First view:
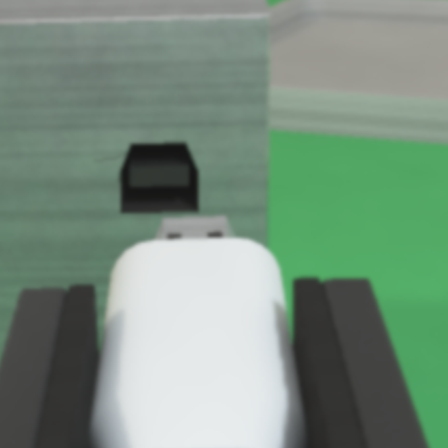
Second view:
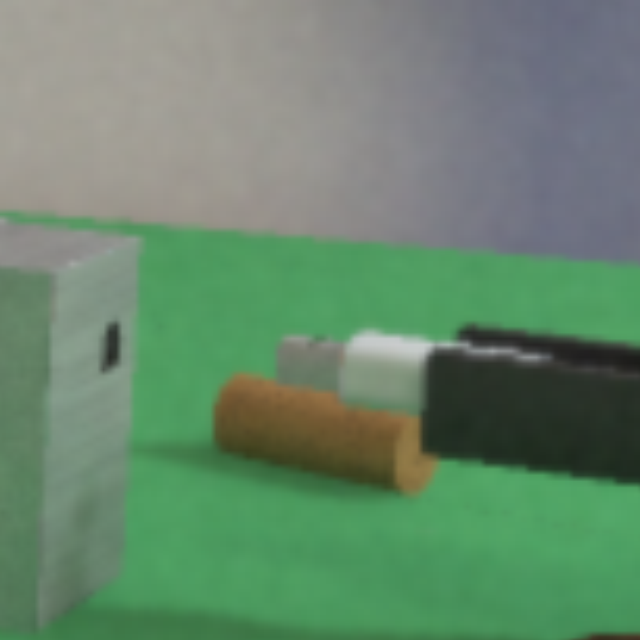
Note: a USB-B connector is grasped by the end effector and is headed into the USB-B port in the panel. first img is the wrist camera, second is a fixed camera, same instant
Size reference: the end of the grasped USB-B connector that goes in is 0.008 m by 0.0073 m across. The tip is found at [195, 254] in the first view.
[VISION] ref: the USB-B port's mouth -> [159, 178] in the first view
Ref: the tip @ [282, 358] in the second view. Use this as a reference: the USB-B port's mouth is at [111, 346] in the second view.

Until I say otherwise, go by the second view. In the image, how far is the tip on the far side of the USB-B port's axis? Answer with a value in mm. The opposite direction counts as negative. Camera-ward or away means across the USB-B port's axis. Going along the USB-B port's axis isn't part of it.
3.4

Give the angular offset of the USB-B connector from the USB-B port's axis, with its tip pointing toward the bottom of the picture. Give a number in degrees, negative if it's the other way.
-1

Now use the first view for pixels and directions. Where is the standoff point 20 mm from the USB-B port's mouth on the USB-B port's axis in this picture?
[156, 233]

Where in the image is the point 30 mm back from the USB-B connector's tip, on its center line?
[197, 388]

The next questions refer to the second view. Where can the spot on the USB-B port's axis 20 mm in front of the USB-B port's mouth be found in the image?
[223, 360]

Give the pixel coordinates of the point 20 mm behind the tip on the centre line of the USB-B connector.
[398, 374]

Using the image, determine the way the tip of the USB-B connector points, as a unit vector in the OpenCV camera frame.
[-0.91, -0.11, 0.41]

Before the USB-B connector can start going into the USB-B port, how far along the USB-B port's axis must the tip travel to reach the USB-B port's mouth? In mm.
29.1 mm

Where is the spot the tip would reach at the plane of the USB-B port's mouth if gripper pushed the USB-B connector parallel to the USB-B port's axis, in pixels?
[119, 337]

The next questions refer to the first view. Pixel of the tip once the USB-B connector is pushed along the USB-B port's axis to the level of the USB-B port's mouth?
[192, 170]

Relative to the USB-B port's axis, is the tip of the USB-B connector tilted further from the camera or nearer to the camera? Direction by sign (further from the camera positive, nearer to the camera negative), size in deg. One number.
0
